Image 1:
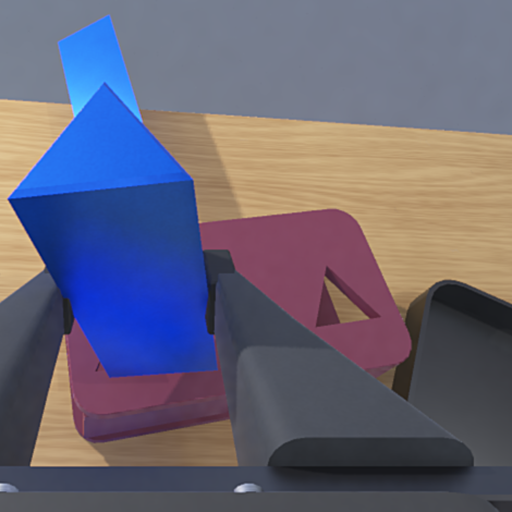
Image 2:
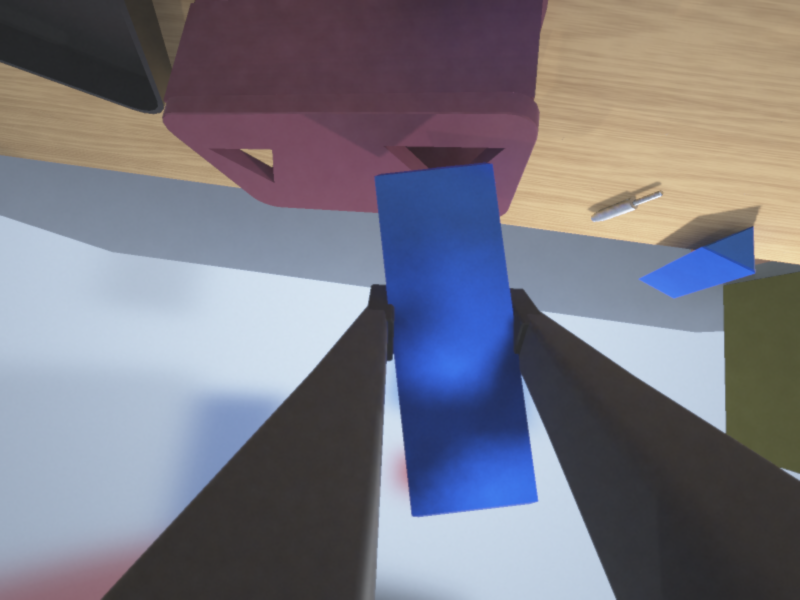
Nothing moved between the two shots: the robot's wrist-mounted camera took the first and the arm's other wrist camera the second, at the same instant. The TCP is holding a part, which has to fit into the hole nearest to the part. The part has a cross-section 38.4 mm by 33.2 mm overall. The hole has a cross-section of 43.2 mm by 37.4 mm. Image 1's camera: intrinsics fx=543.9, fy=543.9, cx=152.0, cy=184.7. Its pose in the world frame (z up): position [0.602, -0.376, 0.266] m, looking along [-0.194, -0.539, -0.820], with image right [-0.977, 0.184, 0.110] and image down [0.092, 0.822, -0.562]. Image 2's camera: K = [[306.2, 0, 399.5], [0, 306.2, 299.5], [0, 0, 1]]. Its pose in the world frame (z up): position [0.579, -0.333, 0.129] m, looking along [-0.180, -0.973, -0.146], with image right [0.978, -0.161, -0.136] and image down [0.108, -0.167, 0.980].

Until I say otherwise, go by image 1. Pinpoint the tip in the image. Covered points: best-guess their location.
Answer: (162, 345)
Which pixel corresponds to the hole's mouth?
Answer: (145, 331)
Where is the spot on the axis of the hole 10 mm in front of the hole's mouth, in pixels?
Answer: (148, 321)
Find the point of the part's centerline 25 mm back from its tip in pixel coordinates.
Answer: (153, 315)
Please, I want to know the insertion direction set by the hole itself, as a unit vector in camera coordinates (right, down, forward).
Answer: [-0.11, 0.56, 0.82]
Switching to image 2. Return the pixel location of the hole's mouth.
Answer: (442, 167)
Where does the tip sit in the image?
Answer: (429, 181)
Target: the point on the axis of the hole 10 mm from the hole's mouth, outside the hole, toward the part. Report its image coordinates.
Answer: (440, 191)
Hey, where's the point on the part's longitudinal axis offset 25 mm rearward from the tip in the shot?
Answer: (437, 250)
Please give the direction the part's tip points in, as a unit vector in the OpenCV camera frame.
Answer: [-0.11, -0.99, 0.06]
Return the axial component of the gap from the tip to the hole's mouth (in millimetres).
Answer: 12.1
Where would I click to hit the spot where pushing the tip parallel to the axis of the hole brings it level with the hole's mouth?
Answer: (433, 151)
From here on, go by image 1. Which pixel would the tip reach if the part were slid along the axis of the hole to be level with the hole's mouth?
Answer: (158, 355)
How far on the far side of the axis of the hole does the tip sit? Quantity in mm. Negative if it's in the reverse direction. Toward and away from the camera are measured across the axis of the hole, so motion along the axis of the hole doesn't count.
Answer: -7.3
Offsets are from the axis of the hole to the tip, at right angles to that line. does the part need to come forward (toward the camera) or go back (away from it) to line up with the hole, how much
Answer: back, 7.3 mm
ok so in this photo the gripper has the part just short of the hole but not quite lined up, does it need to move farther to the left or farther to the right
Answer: farther to the left
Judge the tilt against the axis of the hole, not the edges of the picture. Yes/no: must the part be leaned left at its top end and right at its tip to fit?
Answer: no
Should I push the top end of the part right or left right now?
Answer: Right
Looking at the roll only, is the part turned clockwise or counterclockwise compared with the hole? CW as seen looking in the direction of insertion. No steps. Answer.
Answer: Clockwise
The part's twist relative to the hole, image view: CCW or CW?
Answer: CW
